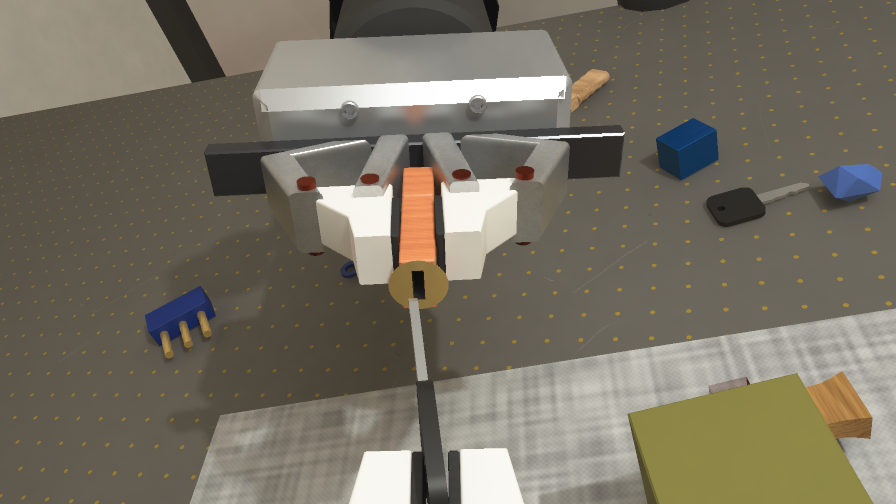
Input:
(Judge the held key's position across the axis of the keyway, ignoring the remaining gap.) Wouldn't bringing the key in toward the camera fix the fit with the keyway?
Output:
No
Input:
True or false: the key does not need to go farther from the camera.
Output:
False
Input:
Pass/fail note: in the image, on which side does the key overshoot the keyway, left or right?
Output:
Left
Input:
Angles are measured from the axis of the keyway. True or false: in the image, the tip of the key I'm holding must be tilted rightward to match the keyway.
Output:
True
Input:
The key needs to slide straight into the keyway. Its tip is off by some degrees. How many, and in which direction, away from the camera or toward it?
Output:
11 degrees, toward the camera.
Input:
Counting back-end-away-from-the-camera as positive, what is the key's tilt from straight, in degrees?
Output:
11 degrees
